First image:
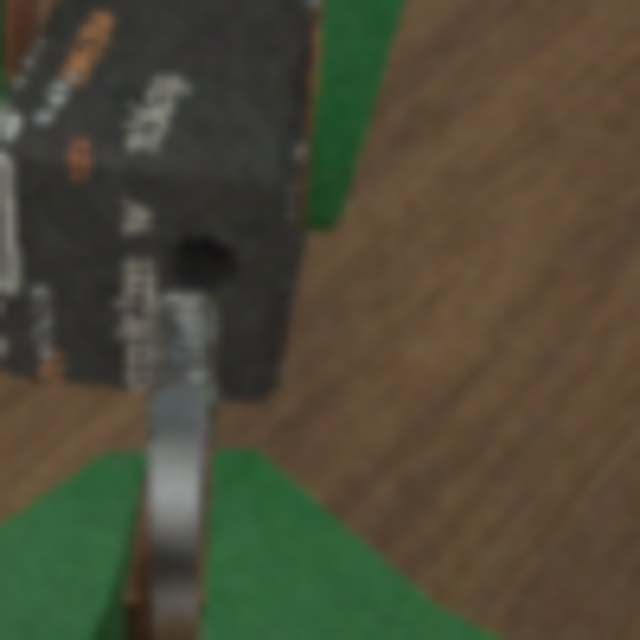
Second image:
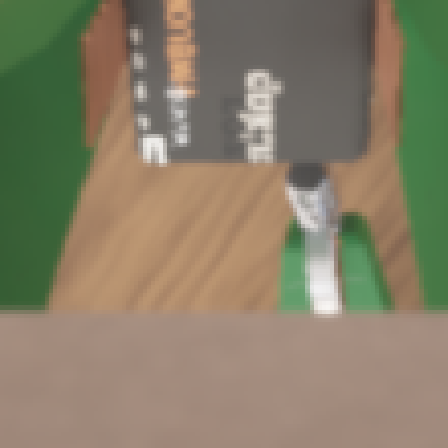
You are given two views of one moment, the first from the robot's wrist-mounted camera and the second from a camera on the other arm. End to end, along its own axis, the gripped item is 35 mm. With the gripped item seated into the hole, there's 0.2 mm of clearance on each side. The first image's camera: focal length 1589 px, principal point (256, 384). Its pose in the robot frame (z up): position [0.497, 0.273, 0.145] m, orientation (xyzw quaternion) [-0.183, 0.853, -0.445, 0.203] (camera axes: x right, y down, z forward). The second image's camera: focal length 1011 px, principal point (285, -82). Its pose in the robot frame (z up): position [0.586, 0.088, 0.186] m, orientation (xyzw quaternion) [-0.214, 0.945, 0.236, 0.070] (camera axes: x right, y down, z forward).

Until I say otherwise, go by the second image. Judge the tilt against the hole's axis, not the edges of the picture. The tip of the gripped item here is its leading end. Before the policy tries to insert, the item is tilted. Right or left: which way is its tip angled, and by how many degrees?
Left, 9 degrees
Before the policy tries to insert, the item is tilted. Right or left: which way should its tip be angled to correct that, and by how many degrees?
Right, 9 degrees
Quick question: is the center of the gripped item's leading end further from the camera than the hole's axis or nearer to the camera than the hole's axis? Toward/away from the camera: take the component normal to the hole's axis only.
nearer
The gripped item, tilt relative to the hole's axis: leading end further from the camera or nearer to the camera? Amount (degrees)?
19 deg nearer
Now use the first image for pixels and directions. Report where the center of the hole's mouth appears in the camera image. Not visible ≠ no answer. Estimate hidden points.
(203, 267)
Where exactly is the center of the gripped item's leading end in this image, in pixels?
(183, 312)
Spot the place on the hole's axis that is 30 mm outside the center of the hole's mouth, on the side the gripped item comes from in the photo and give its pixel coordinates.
(140, 486)
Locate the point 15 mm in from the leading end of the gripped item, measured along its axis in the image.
(182, 464)
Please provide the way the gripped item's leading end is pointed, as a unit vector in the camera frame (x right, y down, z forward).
[-0.02, -0.84, 0.54]
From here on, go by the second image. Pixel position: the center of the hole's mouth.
(307, 111)
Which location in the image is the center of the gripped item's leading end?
(305, 175)
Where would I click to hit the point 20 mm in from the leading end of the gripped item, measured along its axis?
(325, 237)
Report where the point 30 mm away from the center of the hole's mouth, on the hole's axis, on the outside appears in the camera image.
(305, 268)
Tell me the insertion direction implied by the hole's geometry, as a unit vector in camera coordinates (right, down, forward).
[0.00, -0.86, -0.51]
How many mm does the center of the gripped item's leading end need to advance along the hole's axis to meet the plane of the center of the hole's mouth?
9.7 mm
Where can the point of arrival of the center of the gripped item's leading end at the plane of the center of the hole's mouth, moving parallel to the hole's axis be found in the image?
(306, 120)
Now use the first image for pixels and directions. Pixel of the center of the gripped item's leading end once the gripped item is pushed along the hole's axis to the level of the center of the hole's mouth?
(201, 250)
